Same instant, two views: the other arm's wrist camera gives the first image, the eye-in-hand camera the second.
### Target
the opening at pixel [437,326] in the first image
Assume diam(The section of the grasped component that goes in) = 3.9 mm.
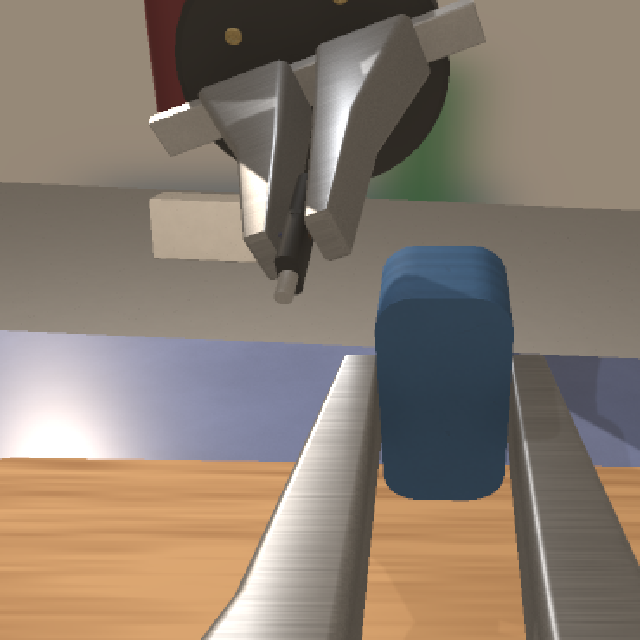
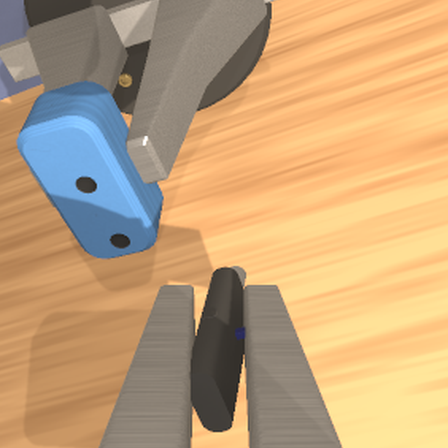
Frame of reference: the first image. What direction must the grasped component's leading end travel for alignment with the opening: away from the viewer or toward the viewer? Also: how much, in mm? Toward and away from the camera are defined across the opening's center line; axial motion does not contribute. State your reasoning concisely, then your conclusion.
The first image: tip at (283, 298), opening at (437, 326)
The second image: tip at (236, 273), opening at (86, 185)
Let g be the gap along the axis, d the offset away from the first image's camera, and s the offset to the right in the first image
s ≈ -28.6 mm
In the first image it looks 5.2 mm out along the axis: 0.6 g - 0.79 d - 0.15 s = 5.2
In the second image it looks 7.7 mm out along the axis: 0.65 g + 0.46 d + 0.6 s = 7.7
Solving: g = 25.4 mm, d = 18.1 mm
Answer: Toward, 18.1 mm
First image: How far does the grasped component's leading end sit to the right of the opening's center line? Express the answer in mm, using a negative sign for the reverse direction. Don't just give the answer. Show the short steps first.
Tip at (283, 298), opening at (437, 326)
Gap along the axis ≈ 25.2 mm
Pushed straight in, it lands at (256, 380)
Its miss has a component of 167.7 px to the left
Scale that way ≈ 5.87 px/mm
Offset = 167.7 / 5.87 = 28.6 mm
Answer: -28.6
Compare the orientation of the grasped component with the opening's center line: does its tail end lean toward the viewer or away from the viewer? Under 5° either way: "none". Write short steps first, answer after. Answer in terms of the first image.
Tip at (283, 298)
20 mm back along its center line: (299, 232)
If it were straight, that would be at (299, 248)
The difference has a component of 16.6 px toward the viewer
At about 3.77 px/mm, that's 16.6 / 3.77 = 4.4 mm
Its tail end leans asin(4.4 / 20) = 13° that way, so its tip points away from the viewer
Answer: Toward
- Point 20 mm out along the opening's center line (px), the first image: (438, 262)
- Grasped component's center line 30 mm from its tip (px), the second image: (212, 384)
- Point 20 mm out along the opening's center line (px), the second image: (66, 247)
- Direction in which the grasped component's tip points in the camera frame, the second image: [0.15, -0.47, 0.87]
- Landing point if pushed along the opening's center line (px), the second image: (239, 191)
